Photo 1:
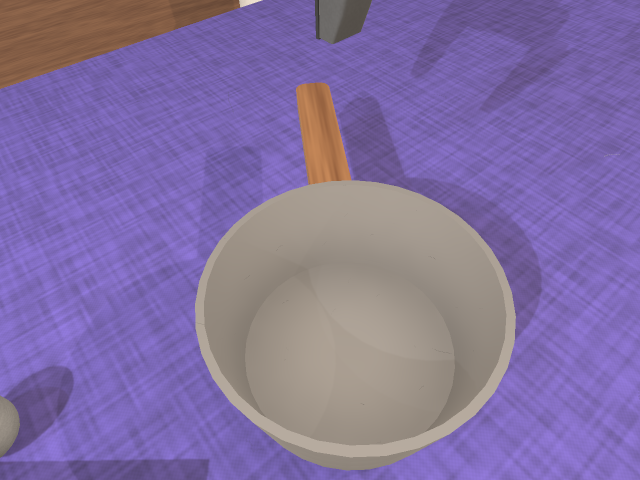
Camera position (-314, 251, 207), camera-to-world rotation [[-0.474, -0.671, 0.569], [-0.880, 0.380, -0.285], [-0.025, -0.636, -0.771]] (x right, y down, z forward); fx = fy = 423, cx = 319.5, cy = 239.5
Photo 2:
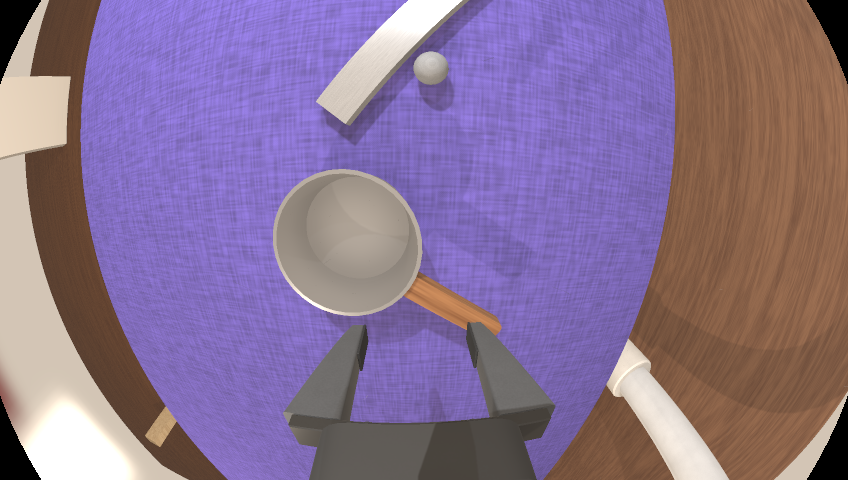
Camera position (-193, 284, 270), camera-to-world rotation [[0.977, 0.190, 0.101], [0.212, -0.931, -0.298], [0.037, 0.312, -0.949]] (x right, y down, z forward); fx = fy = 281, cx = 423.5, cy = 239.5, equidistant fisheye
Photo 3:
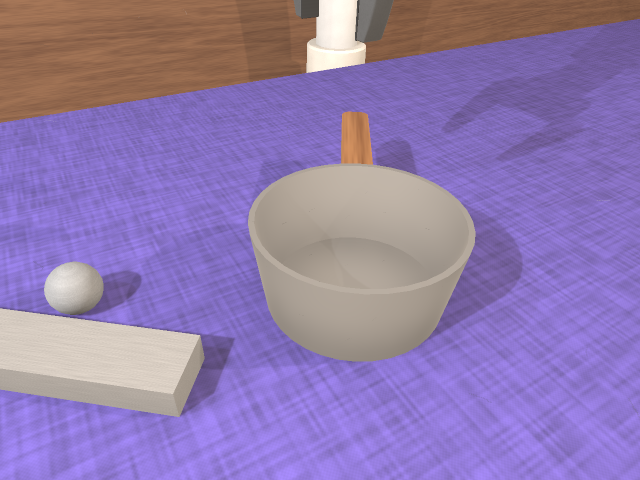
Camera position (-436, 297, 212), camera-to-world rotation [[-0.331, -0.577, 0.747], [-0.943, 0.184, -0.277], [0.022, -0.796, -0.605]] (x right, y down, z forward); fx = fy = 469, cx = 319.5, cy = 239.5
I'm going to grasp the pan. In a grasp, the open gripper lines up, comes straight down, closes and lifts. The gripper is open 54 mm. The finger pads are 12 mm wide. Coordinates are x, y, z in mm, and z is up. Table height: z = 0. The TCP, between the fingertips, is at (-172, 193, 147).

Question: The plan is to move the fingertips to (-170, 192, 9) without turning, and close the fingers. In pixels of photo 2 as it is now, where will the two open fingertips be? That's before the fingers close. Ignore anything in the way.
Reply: (389, 248) and (443, 247)

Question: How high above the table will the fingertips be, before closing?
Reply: 9 mm

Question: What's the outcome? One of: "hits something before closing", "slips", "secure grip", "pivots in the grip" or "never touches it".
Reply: pivots in the grip

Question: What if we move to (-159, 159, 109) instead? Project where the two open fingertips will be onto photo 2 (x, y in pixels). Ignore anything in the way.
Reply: (386, 340) and (461, 338)

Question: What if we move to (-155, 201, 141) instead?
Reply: (400, 321) and (496, 317)

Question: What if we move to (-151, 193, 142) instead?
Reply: (405, 334) and (499, 329)

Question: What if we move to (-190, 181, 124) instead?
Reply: (343, 320) and (428, 320)

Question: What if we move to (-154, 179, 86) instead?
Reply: (399, 304) and (470, 301)

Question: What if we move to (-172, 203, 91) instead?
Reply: (380, 273) and (456, 271)

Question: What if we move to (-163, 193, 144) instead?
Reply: (384, 332) and (481, 329)

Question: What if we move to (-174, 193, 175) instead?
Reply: (355, 367) and (472, 365)
